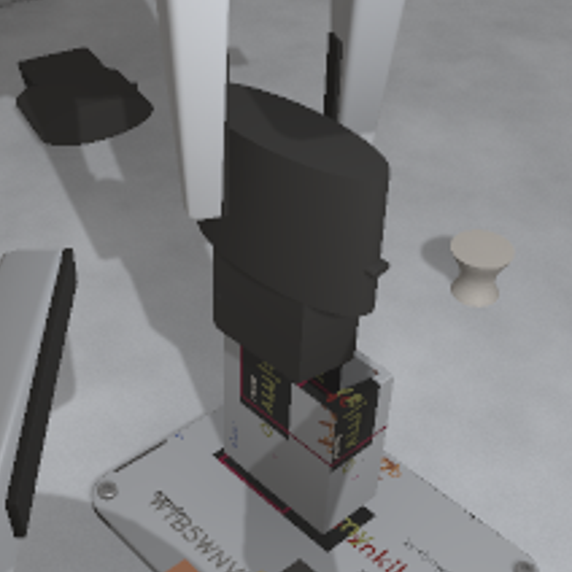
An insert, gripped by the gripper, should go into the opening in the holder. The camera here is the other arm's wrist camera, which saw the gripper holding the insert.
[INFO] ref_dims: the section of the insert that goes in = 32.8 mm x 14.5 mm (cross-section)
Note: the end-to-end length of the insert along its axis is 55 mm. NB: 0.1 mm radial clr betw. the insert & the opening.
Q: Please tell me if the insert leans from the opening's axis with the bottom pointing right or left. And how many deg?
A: 0 deg

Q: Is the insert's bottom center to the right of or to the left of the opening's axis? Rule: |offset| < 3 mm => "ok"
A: Left

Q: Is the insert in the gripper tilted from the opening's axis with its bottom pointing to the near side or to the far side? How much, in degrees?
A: 0 deg

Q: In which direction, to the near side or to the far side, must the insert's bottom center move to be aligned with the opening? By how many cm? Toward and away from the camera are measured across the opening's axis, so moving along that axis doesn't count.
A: 0.79 cm to the far side
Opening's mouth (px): [307, 351]
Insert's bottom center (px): [277, 341]
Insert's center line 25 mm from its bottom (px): [281, 252]
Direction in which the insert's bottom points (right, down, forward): [-0.02, 0.84, 0.54]
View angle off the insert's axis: 48 deg
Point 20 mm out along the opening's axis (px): [312, 285]
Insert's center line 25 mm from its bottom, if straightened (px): [281, 252]
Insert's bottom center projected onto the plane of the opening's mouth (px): [276, 372]
